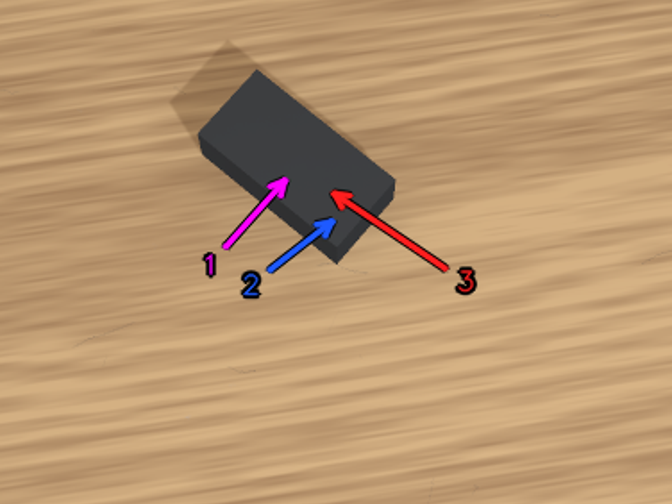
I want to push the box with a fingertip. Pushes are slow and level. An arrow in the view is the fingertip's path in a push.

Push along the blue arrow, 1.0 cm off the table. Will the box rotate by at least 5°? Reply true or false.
true
